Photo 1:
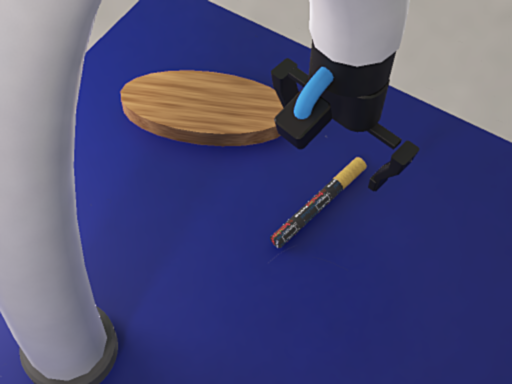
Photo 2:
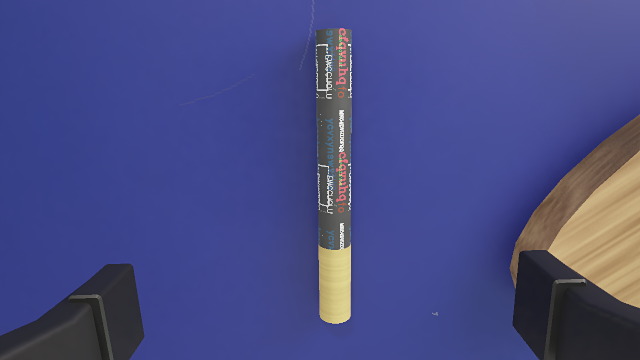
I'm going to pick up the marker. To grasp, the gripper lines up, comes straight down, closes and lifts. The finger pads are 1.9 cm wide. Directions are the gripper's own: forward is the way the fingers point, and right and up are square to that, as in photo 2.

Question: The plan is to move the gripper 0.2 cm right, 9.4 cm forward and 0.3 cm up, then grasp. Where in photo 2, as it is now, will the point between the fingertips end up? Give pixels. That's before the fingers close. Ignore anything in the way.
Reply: (328, 187)

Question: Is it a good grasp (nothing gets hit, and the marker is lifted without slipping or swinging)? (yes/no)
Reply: yes

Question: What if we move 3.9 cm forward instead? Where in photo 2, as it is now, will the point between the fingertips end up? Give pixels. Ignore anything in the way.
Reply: (324, 237)

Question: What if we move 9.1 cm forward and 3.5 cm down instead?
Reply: (325, 263)
